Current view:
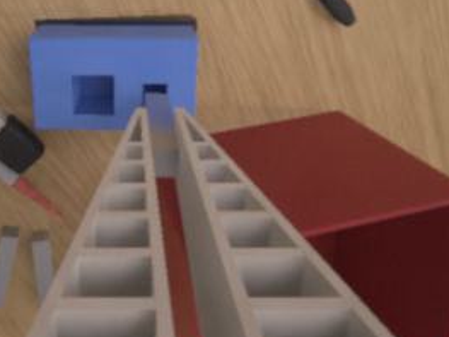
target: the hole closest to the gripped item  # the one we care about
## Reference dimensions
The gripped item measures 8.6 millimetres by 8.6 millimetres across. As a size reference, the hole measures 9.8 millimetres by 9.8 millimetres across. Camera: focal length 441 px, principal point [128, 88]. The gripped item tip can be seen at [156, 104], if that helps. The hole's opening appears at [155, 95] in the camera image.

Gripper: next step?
It's lined up and straight, so guide it straight in.
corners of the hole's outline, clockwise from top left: [142, 84], [167, 84], [167, 107], [142, 107]
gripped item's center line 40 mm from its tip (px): [162, 156]
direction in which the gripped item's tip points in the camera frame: [0.02, -0.34, 0.94]
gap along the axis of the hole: 9 mm
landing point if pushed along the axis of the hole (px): [155, 95]
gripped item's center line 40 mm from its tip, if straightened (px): [162, 156]
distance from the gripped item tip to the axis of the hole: 0 mm
